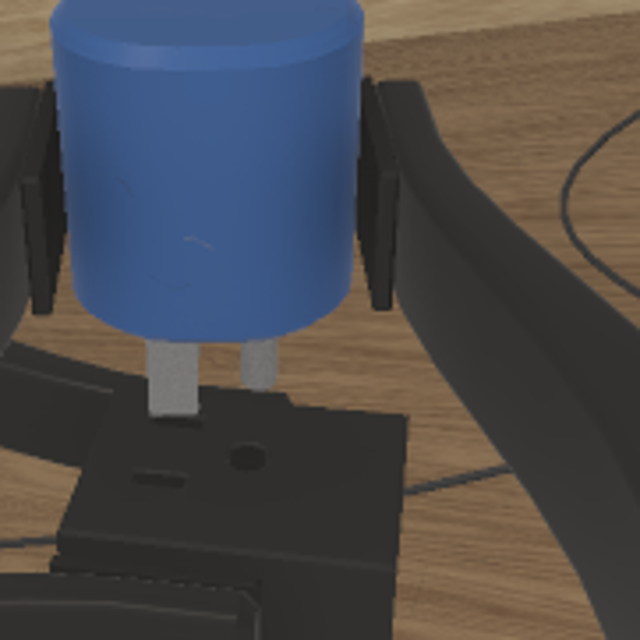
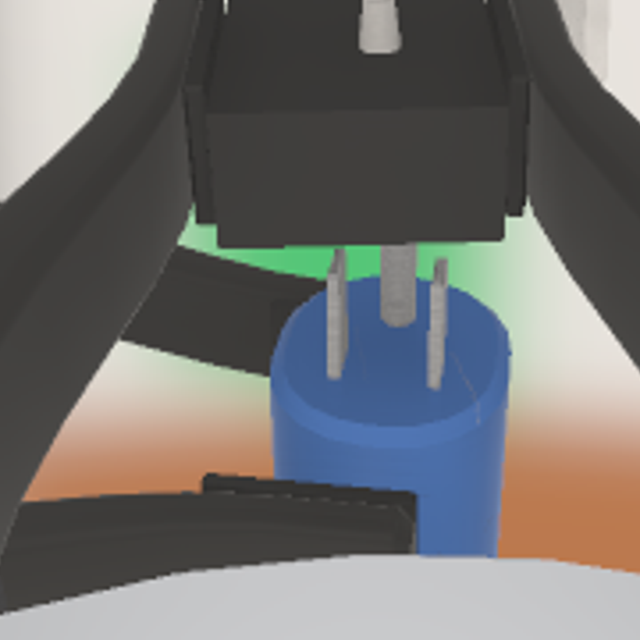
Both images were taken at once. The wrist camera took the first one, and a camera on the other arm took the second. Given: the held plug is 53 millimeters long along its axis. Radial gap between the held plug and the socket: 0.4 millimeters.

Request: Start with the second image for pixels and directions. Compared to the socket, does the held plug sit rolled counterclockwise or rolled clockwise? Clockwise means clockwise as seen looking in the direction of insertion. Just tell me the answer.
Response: Counterclockwise
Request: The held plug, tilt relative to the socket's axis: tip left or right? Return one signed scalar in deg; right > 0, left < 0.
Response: 1
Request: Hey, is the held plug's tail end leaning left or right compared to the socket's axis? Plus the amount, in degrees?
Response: Left, 1 degree
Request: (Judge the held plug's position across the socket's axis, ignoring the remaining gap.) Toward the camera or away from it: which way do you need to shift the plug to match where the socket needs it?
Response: Toward
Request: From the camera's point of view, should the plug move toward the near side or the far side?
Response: Toward the near side.
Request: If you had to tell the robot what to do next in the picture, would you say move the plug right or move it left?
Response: I'd say move it left.
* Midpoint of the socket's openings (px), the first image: (205, 451)
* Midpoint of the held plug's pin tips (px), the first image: (214, 382)
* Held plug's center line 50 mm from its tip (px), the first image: (207, 28)
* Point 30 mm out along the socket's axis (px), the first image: (200, 262)
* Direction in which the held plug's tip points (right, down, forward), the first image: [0.01, 0.85, 0.53]
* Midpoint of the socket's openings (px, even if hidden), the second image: (381, 174)
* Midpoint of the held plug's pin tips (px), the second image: (393, 242)
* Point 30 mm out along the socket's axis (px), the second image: (385, 370)
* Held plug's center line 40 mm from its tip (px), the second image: (390, 480)
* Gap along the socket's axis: 10.7 mm
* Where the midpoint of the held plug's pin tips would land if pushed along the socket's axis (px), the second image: (392, 169)
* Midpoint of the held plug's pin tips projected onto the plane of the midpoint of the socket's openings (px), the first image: (215, 446)
